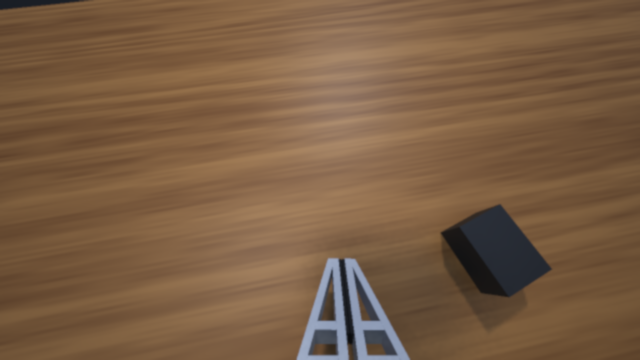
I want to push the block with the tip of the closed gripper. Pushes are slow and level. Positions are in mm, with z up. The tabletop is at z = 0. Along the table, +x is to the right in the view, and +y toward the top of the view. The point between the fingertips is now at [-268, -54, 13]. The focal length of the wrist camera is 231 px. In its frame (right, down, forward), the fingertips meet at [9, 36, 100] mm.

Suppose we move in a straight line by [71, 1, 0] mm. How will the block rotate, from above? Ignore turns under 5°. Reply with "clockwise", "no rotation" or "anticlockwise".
anticlockwise

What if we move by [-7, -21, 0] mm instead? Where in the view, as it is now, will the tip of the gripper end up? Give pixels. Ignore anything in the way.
[326, 321]

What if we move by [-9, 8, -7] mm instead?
[321, 246]
